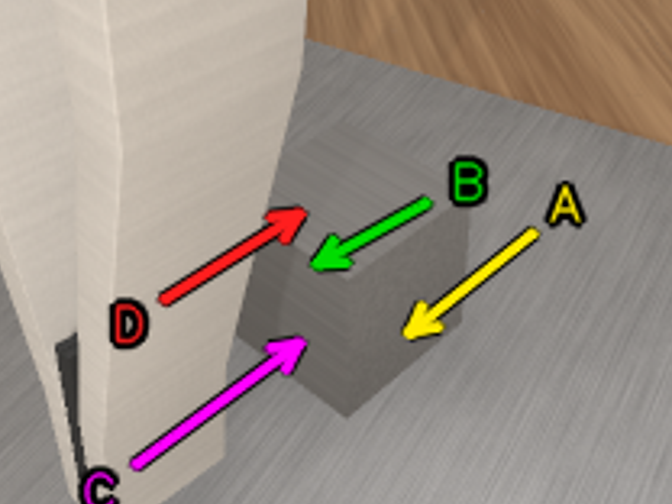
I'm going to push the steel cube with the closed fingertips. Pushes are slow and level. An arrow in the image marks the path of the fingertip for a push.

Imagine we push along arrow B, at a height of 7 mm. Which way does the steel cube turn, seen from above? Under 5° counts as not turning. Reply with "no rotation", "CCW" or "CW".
CCW
